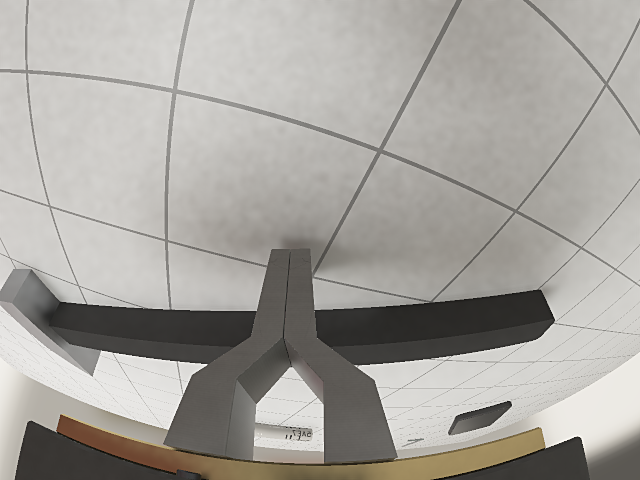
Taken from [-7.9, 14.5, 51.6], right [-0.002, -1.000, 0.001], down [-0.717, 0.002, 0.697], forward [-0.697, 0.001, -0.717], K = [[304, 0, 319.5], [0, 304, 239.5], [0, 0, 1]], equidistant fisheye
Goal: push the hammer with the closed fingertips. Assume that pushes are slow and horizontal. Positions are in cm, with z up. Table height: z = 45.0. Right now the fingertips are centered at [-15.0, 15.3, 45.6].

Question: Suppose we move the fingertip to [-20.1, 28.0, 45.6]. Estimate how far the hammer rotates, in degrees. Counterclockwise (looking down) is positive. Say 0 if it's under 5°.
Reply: -25

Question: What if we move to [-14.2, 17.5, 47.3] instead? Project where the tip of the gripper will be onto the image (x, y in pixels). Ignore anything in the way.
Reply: [206, 298]

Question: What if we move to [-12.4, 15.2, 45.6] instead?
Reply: [290, 202]
